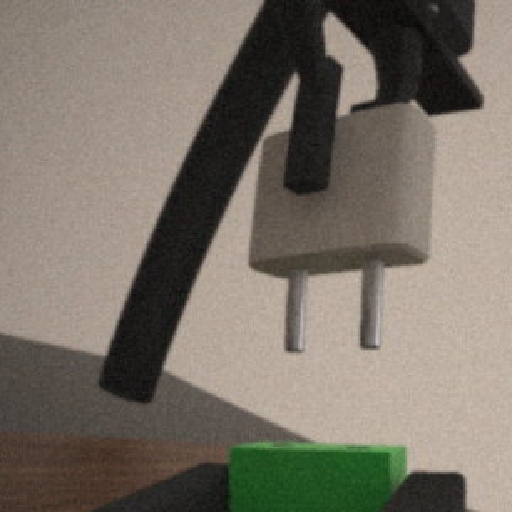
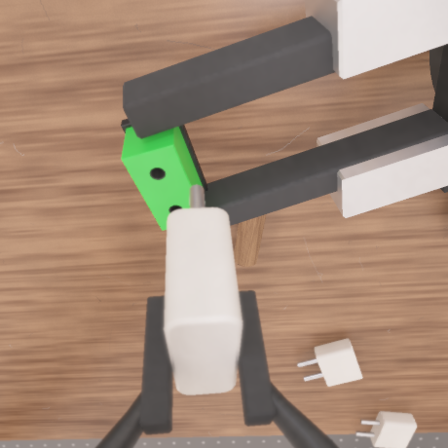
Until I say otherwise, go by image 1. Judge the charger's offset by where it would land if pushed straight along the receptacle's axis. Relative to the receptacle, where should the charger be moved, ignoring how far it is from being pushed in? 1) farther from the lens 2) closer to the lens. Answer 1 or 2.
1
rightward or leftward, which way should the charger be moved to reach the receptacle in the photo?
leftward
